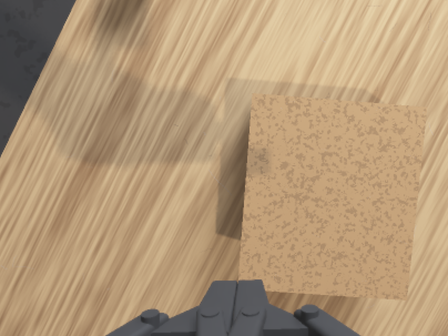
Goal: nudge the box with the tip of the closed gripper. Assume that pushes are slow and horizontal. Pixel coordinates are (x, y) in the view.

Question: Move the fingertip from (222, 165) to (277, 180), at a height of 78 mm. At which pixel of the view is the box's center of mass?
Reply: (322, 184)

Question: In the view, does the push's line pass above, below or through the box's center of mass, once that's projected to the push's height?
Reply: Through it

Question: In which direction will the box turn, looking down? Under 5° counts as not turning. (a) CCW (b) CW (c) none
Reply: c
